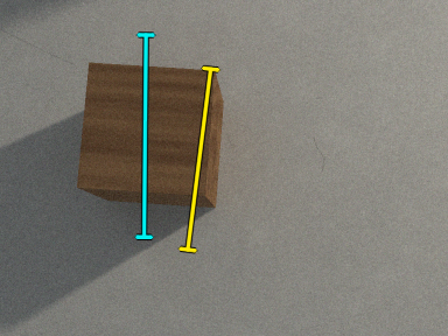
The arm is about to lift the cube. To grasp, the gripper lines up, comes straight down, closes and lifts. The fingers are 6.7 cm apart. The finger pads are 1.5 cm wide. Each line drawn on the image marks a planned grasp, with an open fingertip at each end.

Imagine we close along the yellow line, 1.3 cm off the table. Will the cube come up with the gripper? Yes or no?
Yes
